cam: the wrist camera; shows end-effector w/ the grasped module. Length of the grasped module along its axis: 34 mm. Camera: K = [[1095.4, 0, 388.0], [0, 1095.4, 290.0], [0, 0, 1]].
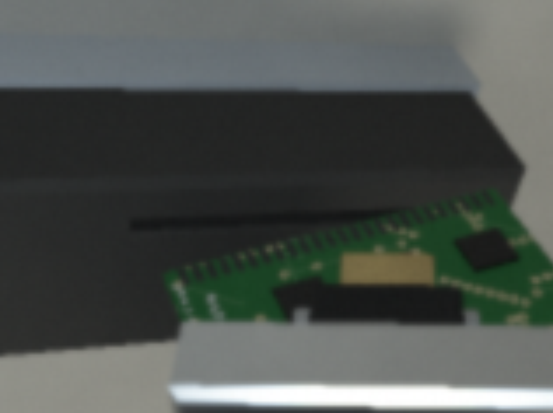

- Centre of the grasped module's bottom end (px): (335, 231)
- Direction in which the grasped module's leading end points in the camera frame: [-0.39, -0.63, 0.67]
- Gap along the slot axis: 12.8 mm
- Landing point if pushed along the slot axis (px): (309, 180)

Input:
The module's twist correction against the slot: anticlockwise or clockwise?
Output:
The twist correction is clockwise.

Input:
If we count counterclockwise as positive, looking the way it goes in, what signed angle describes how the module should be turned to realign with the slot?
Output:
-13°

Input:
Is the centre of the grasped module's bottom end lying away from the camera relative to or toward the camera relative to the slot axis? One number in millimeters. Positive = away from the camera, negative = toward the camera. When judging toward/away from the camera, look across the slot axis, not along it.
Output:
-6.6
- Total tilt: 3°
